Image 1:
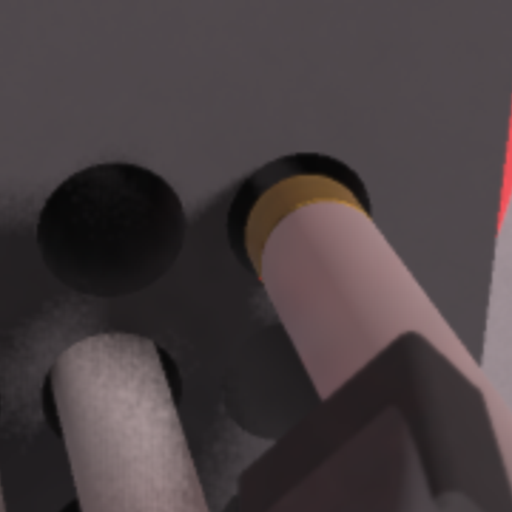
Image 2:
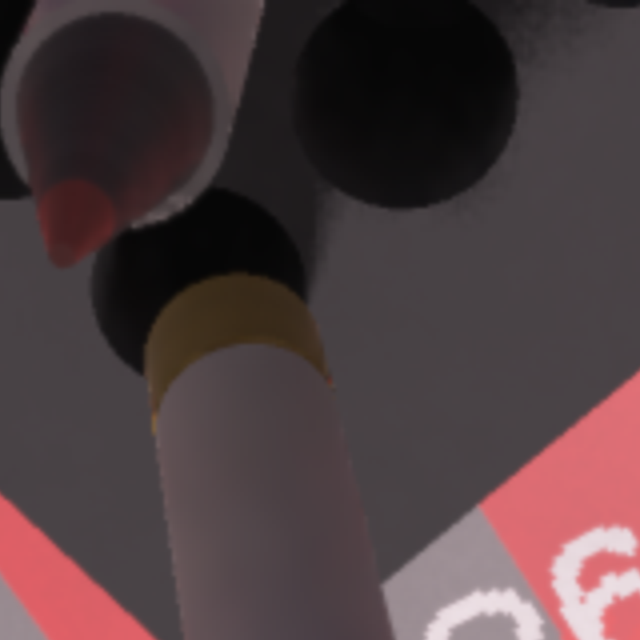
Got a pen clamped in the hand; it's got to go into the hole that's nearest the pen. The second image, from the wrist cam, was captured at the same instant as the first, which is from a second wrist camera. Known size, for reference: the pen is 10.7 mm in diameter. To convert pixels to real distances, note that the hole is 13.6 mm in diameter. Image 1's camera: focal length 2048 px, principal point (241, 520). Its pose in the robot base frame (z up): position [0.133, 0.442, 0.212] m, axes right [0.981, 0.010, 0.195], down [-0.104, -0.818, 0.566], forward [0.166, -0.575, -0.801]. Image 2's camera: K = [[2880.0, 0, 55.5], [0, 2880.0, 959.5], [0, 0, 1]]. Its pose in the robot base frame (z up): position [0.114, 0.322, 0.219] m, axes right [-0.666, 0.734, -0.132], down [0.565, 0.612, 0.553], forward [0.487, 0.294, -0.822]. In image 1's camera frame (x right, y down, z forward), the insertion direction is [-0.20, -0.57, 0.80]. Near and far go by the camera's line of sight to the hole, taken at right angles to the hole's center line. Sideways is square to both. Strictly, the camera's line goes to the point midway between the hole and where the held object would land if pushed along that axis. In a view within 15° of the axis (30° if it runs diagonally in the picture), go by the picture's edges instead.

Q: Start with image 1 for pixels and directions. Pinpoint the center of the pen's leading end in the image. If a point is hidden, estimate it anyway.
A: (303, 231)
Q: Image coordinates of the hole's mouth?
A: (299, 220)
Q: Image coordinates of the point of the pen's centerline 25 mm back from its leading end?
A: (358, 320)
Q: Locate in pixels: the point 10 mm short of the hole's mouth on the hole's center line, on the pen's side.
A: (323, 270)
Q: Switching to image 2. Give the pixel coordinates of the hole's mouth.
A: (198, 291)
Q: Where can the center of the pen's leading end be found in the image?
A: (232, 348)
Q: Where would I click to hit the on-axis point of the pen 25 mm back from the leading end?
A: (273, 563)
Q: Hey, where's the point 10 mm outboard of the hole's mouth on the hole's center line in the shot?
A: (182, 351)
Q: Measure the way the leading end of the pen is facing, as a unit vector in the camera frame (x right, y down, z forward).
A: [-0.04, -0.63, 0.78]
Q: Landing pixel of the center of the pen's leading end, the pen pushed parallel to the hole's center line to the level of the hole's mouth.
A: (241, 305)
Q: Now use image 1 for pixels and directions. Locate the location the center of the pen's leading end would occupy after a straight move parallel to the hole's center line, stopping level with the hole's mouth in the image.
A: (286, 196)
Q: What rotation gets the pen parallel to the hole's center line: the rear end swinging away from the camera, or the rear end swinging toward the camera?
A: away
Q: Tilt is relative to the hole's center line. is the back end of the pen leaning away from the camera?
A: no
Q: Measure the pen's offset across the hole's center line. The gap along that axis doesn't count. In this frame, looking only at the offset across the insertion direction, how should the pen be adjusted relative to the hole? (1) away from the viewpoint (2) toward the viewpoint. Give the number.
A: 1
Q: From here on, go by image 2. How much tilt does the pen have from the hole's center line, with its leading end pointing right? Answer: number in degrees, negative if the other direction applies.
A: -11
